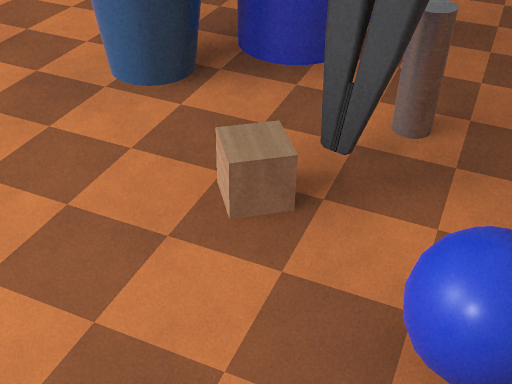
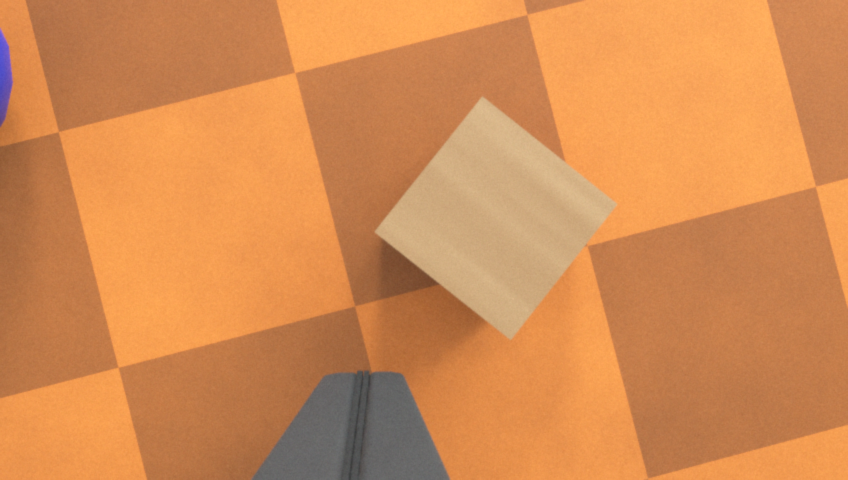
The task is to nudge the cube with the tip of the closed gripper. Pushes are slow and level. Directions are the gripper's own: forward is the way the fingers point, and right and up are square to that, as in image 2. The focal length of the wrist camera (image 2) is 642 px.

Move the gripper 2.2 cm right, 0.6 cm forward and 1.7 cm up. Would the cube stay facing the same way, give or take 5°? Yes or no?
No
